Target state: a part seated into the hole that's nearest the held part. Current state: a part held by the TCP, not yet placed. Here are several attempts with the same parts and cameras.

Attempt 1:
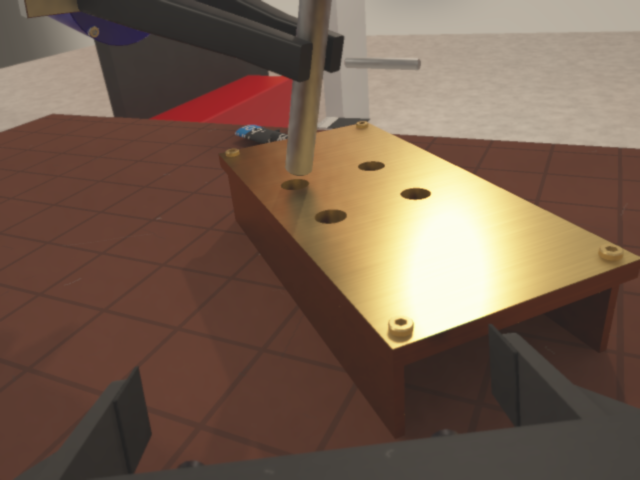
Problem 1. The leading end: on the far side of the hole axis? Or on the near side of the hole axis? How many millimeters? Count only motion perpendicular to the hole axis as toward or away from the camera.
3.2 mm to the far side

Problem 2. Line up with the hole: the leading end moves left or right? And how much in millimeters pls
2.0 mm left

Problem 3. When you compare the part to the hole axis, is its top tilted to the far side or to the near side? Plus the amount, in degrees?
8.5° to the near side

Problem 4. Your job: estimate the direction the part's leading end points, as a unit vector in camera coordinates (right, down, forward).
[-0.11, 0.81, 0.58]

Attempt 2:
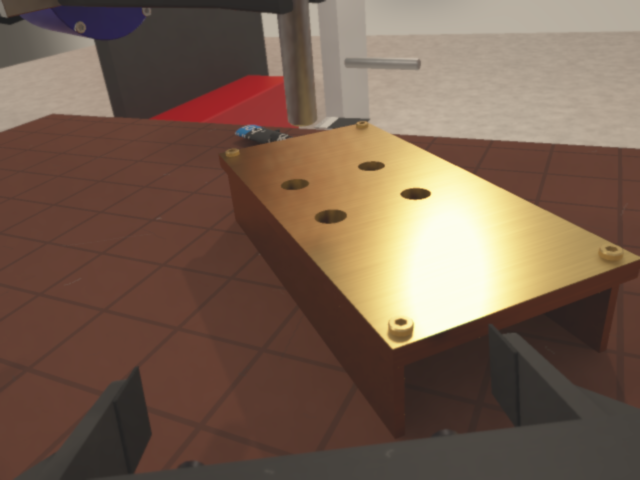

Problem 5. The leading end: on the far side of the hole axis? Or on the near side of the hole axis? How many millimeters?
5.0 mm to the near side

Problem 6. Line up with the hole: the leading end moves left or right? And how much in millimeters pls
5.4 mm left

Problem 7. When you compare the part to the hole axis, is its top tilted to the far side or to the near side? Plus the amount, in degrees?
5.3° to the near side

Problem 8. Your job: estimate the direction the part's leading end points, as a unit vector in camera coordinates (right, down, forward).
[0.07, 0.83, 0.55]

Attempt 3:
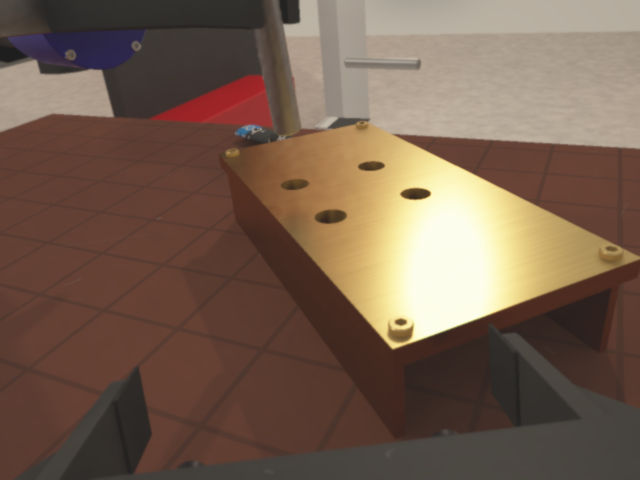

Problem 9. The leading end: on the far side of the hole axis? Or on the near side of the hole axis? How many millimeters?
6.3 mm to the far side

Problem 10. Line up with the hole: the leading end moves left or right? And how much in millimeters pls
0.3 mm right

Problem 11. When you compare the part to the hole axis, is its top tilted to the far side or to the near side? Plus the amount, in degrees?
4.3° to the near side

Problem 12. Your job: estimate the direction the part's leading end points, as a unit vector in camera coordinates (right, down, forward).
[0.15, 0.83, 0.54]

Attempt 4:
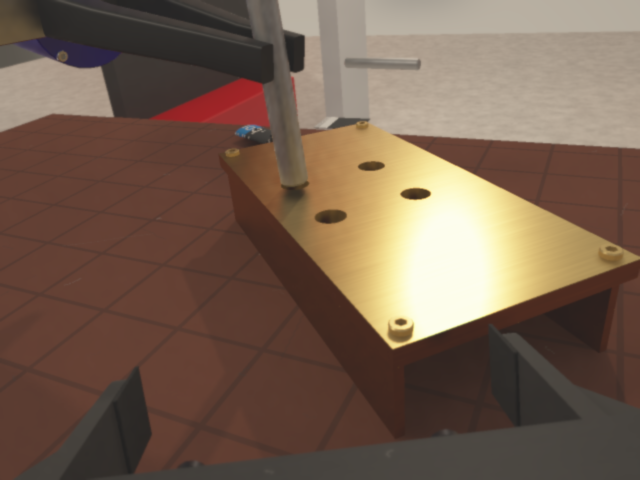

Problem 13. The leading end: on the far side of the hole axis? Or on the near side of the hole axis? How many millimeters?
3.5 mm to the near side

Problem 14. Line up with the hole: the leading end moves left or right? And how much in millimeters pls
0.1 mm left

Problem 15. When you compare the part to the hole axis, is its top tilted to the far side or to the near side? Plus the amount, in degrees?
4.0° to the far side

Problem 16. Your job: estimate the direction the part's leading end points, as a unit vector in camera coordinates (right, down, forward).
[0.15, 0.90, 0.41]

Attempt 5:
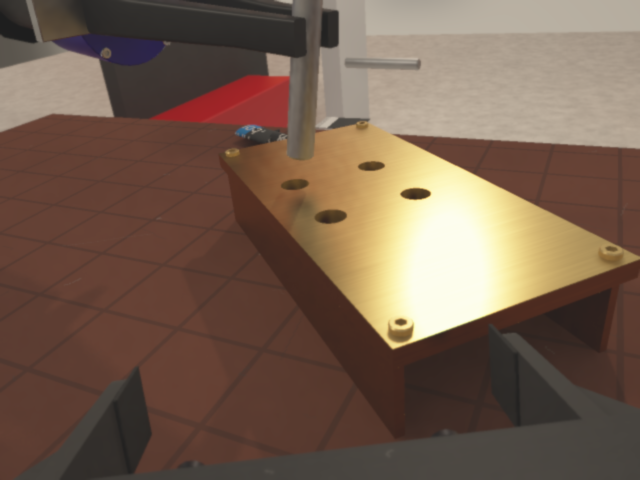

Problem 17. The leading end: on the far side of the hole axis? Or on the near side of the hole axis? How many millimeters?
3.7 mm to the far side

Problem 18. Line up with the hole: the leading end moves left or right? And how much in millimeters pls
3.2 mm left

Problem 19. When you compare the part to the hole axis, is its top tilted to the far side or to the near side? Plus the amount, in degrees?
3.8° to the far side

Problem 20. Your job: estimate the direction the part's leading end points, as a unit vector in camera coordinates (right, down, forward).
[-0.06, 0.91, 0.40]

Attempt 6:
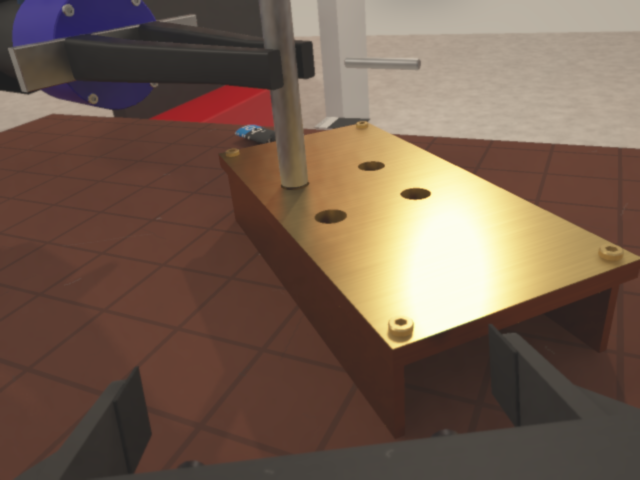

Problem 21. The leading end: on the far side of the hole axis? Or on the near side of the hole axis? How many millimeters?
0.0 mm

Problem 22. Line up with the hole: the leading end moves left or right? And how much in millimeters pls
0.0 mm

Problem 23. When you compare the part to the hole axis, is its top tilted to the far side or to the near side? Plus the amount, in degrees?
0.0°

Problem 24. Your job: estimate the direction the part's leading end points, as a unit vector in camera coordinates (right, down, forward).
[0.08, 0.88, 0.47]

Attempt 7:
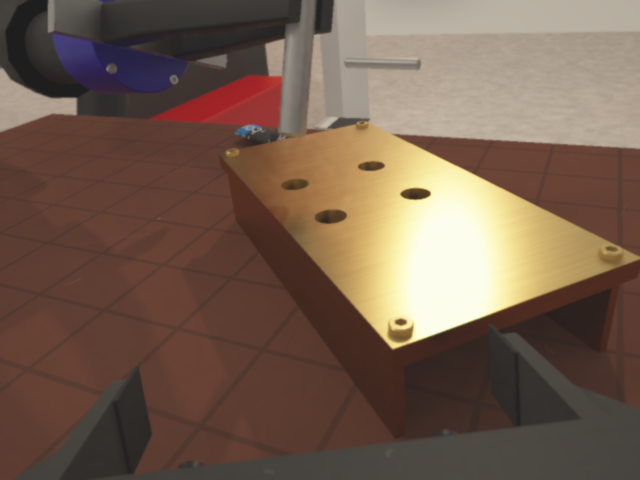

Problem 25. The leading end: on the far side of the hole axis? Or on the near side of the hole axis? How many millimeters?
1.8 mm to the far side

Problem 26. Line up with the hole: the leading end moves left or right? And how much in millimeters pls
0.8 mm left

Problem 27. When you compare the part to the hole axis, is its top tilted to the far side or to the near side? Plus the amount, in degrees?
19.1° to the far side

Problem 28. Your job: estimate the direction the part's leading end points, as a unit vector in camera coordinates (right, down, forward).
[-0.09, 0.99, 0.15]

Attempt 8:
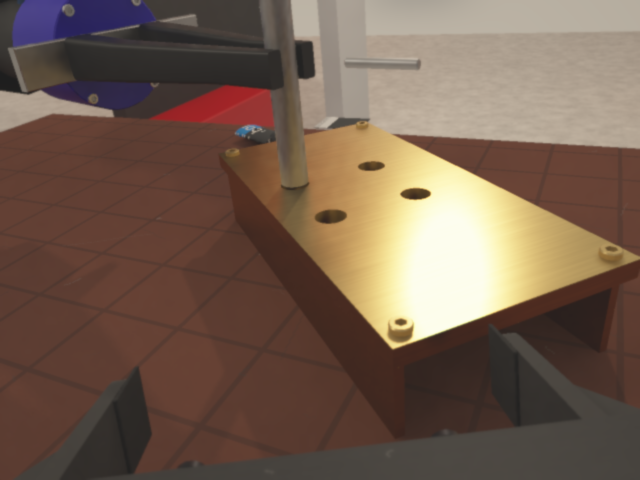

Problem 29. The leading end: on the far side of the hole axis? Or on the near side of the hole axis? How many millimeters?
0.1 mm to the near side

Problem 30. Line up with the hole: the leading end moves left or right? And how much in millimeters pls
0.1 mm left

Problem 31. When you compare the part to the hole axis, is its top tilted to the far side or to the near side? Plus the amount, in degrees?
0.0°

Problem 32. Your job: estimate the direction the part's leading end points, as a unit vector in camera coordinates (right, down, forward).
[0.08, 0.88, 0.47]
